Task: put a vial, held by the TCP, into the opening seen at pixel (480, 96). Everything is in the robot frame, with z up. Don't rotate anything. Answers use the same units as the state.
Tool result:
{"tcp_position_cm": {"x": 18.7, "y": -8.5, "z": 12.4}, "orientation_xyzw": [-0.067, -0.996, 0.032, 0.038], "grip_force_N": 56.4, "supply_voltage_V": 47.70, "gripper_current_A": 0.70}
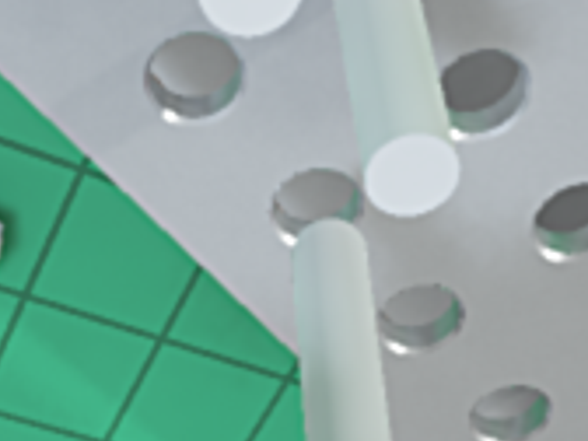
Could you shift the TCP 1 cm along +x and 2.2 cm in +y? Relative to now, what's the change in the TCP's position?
{"x": 1.0, "y": 2.2, "z": 0.0}
